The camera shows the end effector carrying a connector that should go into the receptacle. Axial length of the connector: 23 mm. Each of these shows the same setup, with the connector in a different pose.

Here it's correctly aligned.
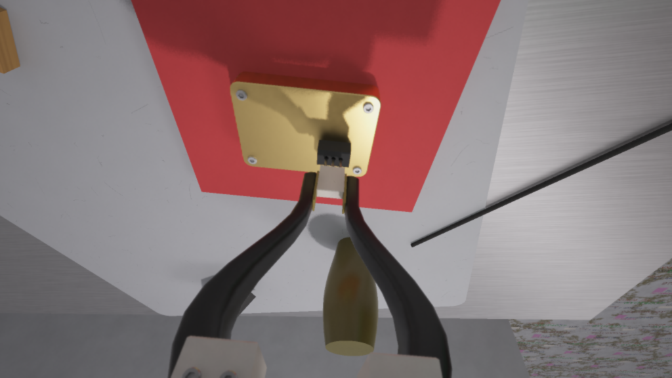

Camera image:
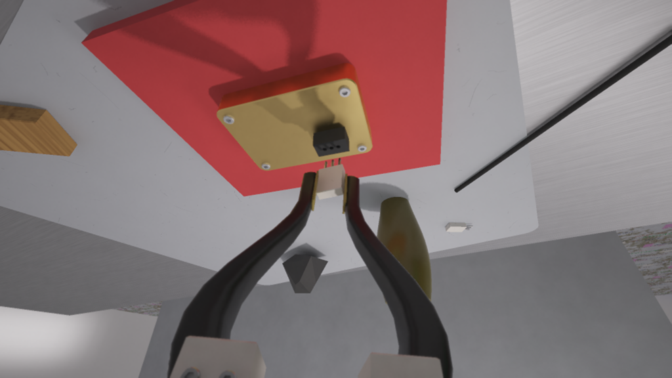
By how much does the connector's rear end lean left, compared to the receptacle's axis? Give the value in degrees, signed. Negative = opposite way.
3
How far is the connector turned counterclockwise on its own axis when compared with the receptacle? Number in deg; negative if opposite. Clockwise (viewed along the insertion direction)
3
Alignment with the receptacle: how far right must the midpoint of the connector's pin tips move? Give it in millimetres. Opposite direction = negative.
-0.8
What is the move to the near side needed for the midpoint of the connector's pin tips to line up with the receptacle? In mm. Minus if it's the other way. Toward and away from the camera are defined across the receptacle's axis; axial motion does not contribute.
2.0
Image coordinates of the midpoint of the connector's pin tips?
(332, 160)
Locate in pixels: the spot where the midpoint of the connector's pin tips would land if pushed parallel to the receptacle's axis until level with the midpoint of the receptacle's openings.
(332, 150)
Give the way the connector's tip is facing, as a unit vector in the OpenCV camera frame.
[0.04, -0.68, 0.73]
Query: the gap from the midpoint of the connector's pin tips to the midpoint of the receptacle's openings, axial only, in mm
6.2

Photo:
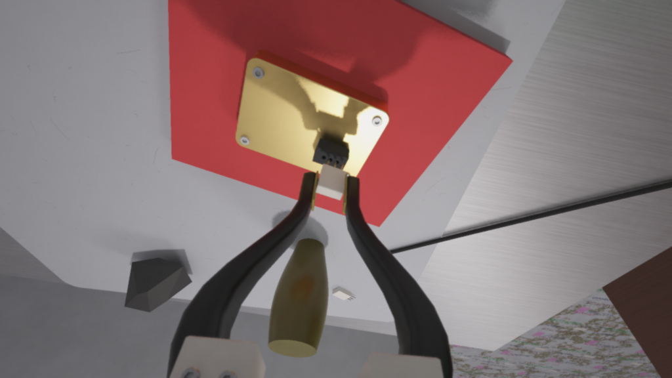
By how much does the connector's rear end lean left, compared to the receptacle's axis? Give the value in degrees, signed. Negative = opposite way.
2
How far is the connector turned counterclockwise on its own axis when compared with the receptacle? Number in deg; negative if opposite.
3
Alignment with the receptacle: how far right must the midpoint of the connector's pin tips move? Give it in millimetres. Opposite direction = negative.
-2.7
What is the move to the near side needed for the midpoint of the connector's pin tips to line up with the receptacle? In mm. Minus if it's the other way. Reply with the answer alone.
-0.7
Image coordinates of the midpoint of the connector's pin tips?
(335, 162)
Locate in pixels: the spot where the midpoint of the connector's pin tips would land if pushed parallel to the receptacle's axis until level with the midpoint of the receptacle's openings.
(335, 159)
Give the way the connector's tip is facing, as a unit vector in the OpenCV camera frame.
[0.11, -0.63, 0.77]
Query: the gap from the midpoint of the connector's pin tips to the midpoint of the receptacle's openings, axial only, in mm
2.2

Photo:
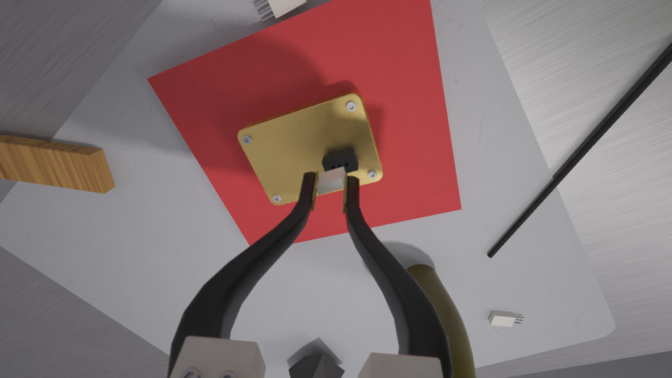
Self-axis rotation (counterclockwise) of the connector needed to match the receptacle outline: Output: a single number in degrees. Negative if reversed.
0
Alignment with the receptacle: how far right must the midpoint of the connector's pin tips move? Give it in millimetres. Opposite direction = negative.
2.1
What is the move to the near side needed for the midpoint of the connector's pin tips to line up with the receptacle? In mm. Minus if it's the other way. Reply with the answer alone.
1.5
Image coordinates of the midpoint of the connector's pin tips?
(334, 169)
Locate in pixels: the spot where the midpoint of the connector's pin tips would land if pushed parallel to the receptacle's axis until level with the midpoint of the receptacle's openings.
(335, 168)
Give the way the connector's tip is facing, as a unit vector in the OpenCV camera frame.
[0.09, -0.39, 0.92]
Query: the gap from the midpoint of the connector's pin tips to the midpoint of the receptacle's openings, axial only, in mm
1.1

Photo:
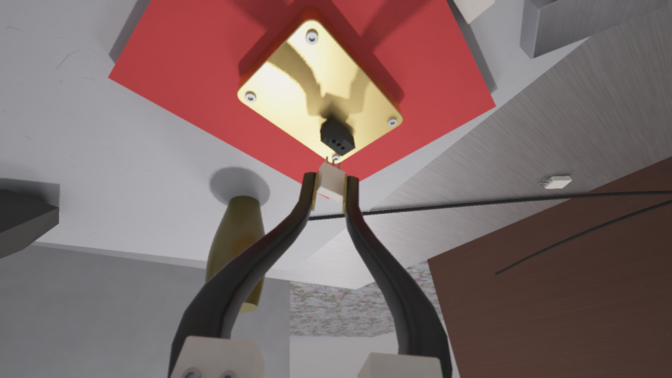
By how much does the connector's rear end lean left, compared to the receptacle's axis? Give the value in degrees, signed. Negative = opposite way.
7
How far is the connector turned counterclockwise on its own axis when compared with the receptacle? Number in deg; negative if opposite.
19
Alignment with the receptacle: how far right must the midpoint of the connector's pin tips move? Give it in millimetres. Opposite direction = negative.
3.3
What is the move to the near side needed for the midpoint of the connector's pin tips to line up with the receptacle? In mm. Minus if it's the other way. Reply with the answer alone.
2.4
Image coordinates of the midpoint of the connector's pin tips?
(333, 160)
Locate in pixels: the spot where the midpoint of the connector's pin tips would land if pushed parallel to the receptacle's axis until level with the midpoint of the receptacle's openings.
(332, 148)
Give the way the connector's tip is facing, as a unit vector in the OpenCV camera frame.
[0.06, -0.70, 0.71]
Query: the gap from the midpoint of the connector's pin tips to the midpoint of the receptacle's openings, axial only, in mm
7.5

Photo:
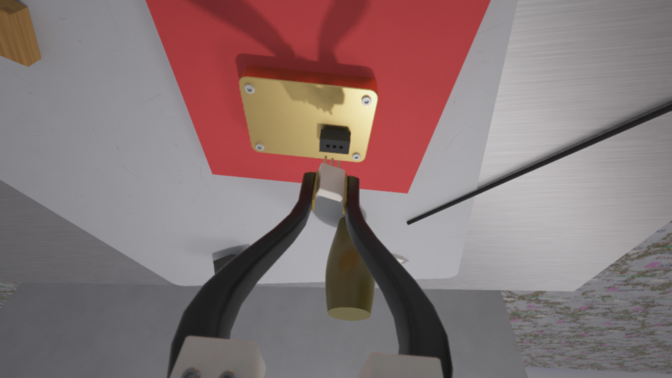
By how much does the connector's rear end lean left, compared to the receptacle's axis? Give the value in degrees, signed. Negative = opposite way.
-2
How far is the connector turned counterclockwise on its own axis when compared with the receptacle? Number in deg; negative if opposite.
-19
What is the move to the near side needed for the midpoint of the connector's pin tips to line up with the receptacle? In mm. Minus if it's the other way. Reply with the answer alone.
-5.6
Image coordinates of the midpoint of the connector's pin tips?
(332, 158)
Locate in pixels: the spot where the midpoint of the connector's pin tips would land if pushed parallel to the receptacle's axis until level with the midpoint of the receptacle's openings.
(334, 138)
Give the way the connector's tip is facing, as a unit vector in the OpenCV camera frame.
[0.03, -0.75, 0.66]
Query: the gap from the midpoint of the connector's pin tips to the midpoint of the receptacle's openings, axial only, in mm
15.1

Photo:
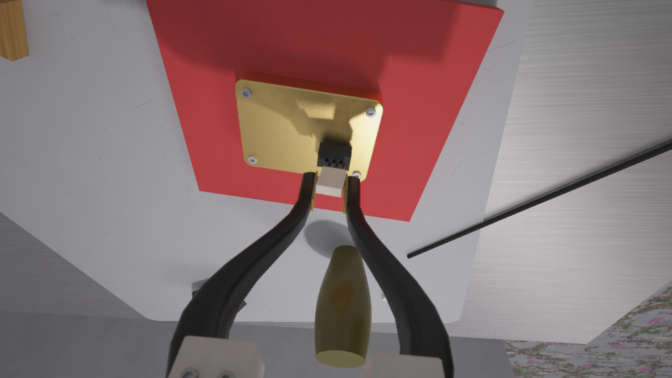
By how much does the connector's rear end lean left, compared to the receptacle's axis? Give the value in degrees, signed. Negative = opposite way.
5
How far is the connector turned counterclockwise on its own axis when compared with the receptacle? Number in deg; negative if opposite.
2
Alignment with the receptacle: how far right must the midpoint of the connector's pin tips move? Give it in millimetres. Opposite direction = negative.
-1.8
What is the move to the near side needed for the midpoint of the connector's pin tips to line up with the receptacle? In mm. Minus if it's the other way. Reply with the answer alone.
1.2
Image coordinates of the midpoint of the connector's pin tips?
(337, 164)
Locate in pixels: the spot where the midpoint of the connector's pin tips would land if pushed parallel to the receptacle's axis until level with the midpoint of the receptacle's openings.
(337, 163)
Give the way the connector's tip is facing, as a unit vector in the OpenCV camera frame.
[0.16, -0.55, 0.82]
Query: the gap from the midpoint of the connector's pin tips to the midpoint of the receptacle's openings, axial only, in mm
0.5

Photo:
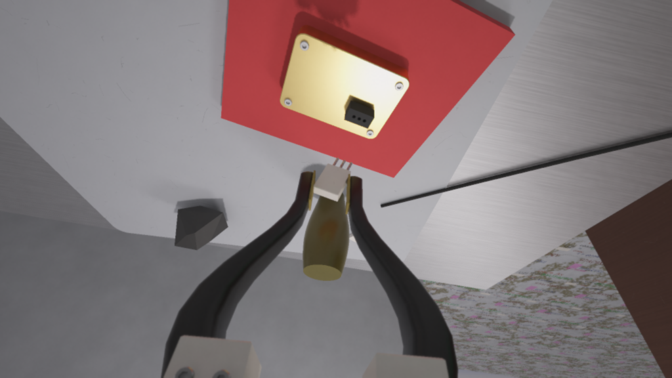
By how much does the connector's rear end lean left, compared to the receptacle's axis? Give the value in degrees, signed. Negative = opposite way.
17
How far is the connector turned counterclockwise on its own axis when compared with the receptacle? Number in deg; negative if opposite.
17
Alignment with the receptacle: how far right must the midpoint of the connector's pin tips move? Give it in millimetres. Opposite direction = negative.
5.9
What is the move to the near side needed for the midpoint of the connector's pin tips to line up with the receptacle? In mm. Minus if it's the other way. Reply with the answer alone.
-8.1
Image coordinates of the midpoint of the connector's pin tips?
(344, 160)
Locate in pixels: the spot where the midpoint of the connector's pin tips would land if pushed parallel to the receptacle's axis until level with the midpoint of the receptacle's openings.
(350, 106)
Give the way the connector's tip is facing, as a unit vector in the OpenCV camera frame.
[0.37, -0.67, 0.64]
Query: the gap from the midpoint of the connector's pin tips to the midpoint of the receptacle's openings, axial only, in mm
45.4
